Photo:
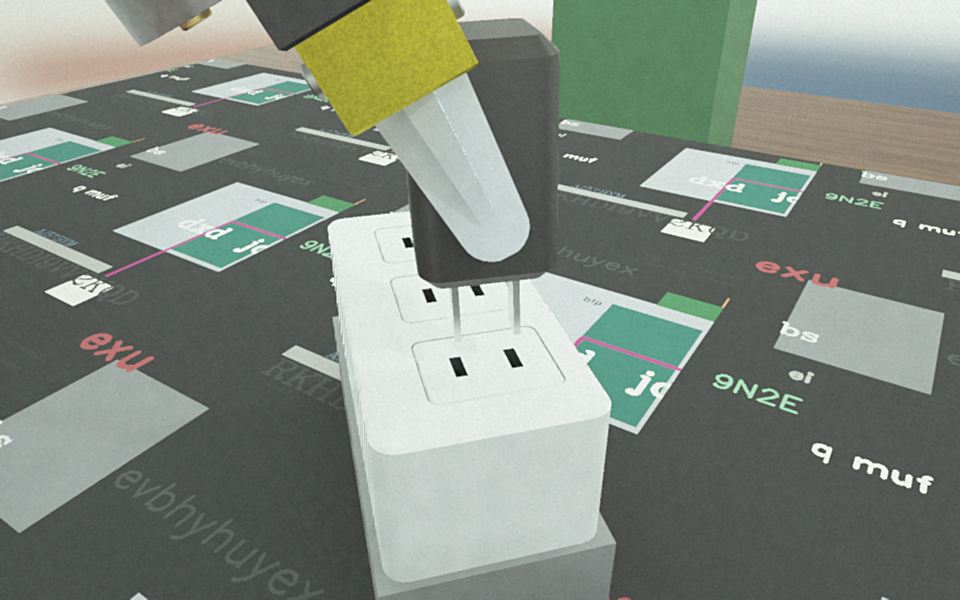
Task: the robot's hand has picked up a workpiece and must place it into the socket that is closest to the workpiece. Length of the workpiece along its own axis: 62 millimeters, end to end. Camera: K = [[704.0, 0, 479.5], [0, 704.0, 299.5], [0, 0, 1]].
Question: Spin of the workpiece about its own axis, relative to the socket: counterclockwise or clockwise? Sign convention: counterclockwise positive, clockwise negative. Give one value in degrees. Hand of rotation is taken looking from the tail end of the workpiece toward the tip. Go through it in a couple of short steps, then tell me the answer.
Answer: Across its tip, its midline runs from [453, 335] to [518, 327]
Matched to the socket, that would run from [454, 337] to [517, 325]
So it's rolled about 7° clockwise
So: -7
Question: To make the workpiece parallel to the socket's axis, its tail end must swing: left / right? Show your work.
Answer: Tip at [485, 331]
50 mm back along its center line: [474, 100]
If it were straight, that would be at [485, 100]
The difference has a component of 11.0 px left
At about 5.5 px/mm, that's 11.0 / 5.5 = 2.0 mm
Its tail end leans asin(2.0 / 50) = 2° that way, so its tip points right
So: Right
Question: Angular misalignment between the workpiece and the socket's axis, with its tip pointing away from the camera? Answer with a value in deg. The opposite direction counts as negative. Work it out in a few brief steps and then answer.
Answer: Tip at [485, 331]
50 mm back along its center line: [474, 100]
If it were straight, that would be at [485, 100]
The difference has a component of 0.5 px away from the camera
At about 1.46 px/mm, that's 0.5 / 1.46 = 0.3 mm
Its tail end leans asin(0.3 / 50) = 0° that way
So: 0
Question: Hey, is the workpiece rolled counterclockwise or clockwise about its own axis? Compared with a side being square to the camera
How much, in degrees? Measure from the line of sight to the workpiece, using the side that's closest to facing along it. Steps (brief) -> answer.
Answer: Across its tip, its midline runs from [453, 335] to [518, 327]
Square to the camera, that would run from [453, 333] to [518, 330]
So it's rolled about 7° counterclockwise
So: Counterclockwise, 7 degrees
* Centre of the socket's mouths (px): [485, 362]
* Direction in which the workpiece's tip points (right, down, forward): [0.04, 0.86, 0.50]
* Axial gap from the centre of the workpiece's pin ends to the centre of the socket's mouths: 8.2 mm
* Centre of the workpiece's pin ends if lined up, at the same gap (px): [485, 331]
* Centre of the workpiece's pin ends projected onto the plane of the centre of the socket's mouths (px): [485, 362]
